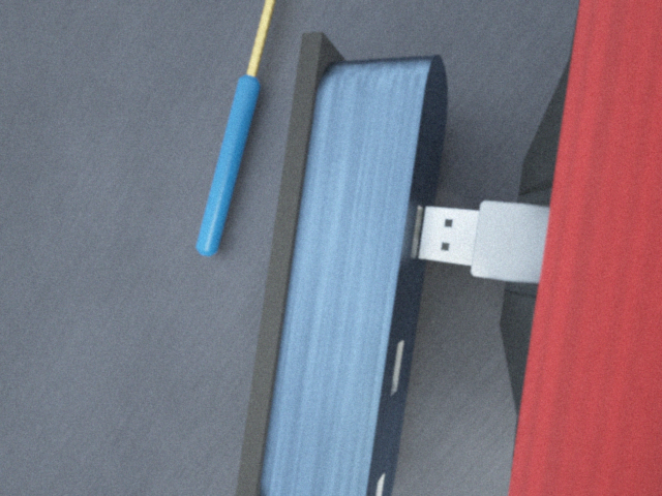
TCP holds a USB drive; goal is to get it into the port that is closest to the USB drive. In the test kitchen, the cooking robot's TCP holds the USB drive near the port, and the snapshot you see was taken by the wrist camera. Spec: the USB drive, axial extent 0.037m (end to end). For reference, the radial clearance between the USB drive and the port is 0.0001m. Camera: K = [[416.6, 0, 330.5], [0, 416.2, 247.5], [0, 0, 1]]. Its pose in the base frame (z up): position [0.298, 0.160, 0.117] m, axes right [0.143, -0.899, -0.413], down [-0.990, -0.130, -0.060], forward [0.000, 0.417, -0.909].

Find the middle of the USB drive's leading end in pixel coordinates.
(423, 232)
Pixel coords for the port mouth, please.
(417, 232)
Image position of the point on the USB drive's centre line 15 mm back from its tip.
(491, 240)
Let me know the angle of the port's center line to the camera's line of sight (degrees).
76.6
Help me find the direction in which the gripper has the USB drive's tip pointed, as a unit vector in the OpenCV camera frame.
[-0.90, -0.13, 0.42]
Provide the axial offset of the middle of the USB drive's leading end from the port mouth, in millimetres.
1.6
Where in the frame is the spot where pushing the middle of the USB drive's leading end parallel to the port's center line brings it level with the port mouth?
(417, 232)
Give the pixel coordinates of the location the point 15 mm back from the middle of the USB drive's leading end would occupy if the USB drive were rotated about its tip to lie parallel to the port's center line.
(491, 240)
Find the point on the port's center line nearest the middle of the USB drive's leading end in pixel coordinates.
(423, 233)
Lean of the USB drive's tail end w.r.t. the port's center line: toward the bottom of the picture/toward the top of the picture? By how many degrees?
0.1 deg up
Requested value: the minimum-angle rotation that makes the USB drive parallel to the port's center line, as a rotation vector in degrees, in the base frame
[0, 0, 0]
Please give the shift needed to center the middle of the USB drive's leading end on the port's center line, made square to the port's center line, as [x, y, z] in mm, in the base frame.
[0.0, 0.0, 0.0]
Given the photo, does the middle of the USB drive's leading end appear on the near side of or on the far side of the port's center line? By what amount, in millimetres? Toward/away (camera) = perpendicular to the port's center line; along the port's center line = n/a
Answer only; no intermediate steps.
0.0 mm
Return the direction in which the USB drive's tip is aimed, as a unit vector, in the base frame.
[0.00, 1.00, 0.00]
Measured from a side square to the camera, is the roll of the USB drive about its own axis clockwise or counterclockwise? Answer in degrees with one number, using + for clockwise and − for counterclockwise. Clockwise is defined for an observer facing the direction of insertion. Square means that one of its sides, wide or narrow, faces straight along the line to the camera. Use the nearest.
3.9
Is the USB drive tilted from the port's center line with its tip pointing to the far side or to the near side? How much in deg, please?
0.2 deg to the far side
